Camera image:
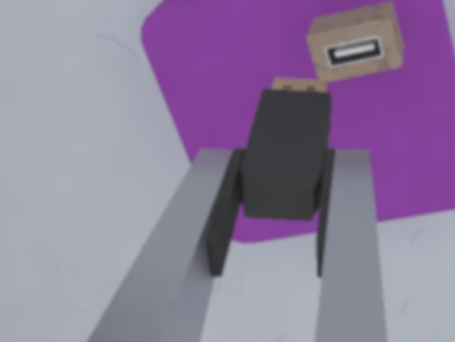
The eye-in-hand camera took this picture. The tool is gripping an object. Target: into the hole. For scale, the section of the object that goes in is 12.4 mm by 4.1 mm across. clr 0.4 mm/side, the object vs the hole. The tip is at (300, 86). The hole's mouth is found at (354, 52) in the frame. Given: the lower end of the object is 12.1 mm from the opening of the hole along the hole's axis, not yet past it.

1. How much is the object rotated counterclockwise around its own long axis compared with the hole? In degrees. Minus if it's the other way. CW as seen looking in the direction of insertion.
-18
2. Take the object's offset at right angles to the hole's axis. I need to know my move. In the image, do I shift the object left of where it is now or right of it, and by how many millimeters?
Right of it, 10 mm
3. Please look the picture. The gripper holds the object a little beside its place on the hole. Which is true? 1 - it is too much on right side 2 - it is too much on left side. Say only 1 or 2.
2
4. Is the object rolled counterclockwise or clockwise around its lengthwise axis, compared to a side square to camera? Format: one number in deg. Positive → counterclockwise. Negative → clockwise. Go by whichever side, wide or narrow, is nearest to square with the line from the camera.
9
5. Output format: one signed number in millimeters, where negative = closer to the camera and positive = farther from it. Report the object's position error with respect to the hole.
7
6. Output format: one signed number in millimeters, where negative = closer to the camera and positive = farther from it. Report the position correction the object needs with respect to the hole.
-7
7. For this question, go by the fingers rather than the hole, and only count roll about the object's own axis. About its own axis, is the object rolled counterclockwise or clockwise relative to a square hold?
Clockwise
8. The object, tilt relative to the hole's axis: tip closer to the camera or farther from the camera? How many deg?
2 degrees closer
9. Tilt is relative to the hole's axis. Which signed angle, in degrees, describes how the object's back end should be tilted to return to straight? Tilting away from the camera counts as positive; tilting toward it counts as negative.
-2°
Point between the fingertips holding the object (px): (286, 163)
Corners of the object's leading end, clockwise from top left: (274, 77), (326, 79), (326, 94), (274, 92)
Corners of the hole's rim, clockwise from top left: (326, 48), (377, 37), (382, 55), (331, 65)
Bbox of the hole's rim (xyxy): [326, 37, 382, 65]
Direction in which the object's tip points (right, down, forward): [0.02, -0.48, 0.88]
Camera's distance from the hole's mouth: 18.9 cm
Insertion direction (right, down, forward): [0.08, -0.44, 0.90]
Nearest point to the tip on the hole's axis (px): (349, 71)
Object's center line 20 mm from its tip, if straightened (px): (286, 125)
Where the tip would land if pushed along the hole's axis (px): (307, 65)
